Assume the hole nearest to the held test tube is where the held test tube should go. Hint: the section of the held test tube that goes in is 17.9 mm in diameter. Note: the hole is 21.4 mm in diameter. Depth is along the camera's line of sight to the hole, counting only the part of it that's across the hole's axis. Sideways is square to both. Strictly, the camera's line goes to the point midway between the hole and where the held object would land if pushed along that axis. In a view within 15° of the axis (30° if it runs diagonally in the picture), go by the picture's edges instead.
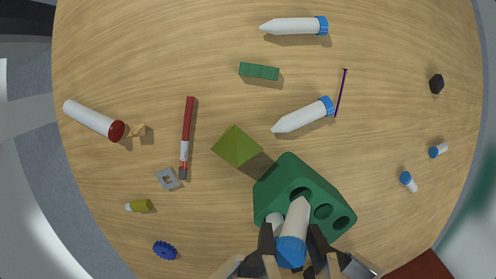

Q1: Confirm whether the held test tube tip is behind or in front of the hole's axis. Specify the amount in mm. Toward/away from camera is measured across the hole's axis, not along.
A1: 1 mm in front

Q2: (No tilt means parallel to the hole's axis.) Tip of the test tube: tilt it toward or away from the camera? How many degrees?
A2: Toward, 13°

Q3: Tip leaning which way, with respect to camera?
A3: Away from the camera.

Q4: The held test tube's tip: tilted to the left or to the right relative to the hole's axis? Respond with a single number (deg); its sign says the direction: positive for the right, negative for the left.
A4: +18

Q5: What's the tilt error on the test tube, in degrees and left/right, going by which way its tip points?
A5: 18° right

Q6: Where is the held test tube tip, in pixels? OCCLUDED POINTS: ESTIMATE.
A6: (302, 197)

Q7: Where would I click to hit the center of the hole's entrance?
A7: (300, 197)

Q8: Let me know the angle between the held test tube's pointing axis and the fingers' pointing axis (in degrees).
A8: 22

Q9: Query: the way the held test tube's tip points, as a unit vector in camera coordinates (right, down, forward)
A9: [0.37, -0.24, 0.90]

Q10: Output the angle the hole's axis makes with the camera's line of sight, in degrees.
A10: 40

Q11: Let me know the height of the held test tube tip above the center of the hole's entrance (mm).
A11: 3

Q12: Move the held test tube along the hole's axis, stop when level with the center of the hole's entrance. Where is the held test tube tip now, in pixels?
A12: (301, 195)

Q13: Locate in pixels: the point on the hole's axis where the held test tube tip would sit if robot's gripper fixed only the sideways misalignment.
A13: (301, 198)
